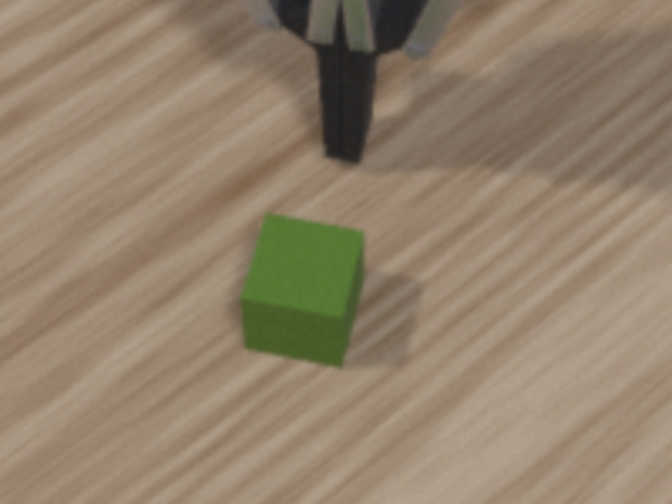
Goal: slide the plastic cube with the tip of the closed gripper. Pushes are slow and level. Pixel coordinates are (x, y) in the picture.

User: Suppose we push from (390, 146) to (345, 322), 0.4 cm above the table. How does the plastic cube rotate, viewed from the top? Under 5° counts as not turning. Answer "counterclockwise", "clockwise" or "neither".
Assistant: clockwise
